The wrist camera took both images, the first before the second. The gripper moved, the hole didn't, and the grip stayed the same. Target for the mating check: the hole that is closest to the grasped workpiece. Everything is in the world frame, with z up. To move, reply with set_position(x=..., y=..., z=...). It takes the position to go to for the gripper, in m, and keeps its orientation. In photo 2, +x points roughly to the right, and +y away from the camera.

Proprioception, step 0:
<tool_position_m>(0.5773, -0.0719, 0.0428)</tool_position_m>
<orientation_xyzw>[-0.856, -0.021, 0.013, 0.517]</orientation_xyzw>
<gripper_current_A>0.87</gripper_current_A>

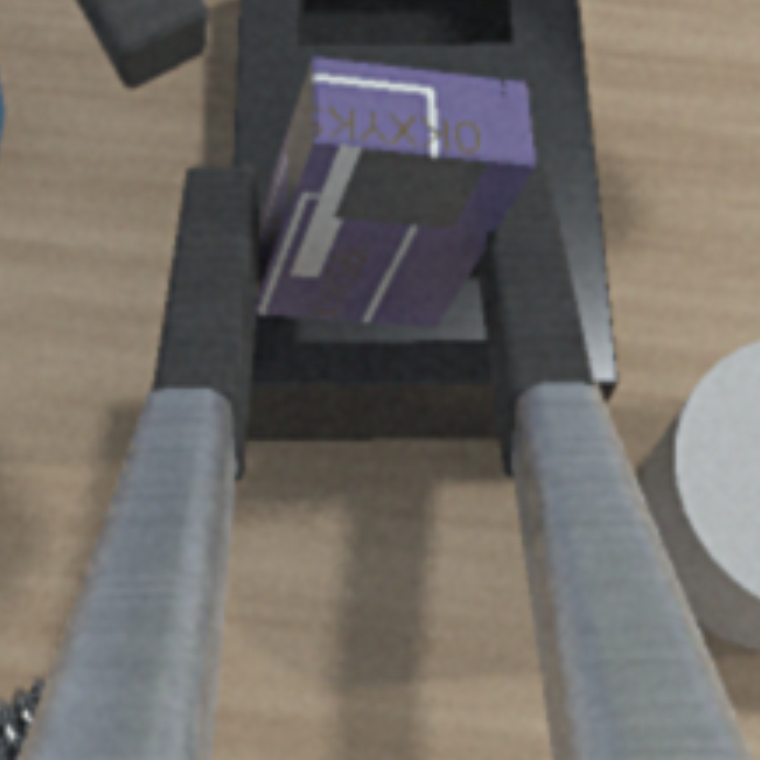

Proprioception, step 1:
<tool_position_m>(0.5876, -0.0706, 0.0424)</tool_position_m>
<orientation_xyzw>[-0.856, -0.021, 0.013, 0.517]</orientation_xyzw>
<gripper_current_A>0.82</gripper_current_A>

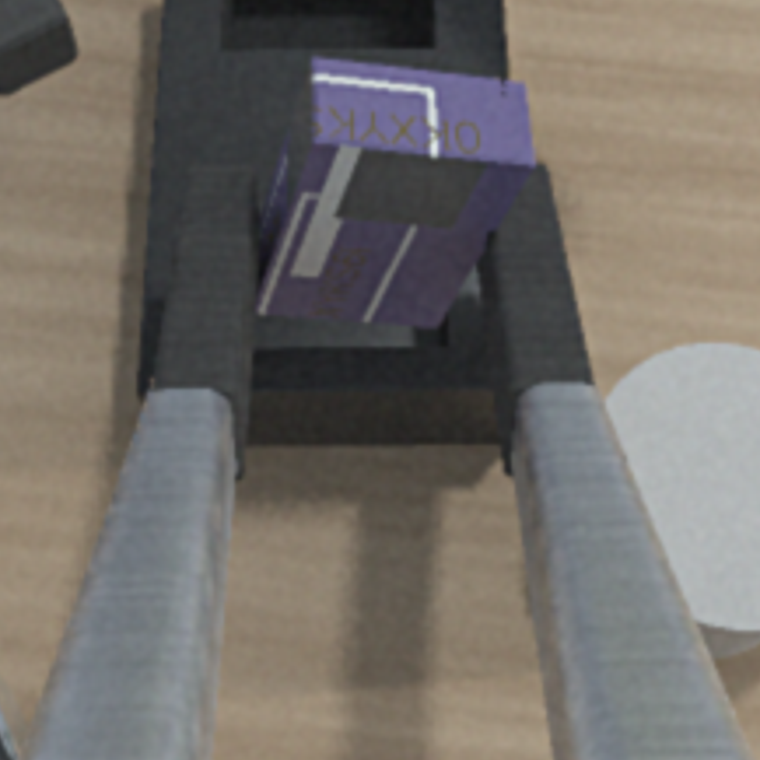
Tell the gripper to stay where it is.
set_position(x=0.5876, y=-0.0706, z=0.0424)
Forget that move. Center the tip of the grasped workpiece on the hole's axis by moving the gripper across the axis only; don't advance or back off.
set_position(x=0.5854, y=-0.0663, z=0.0424)
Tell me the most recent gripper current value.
0.82 A
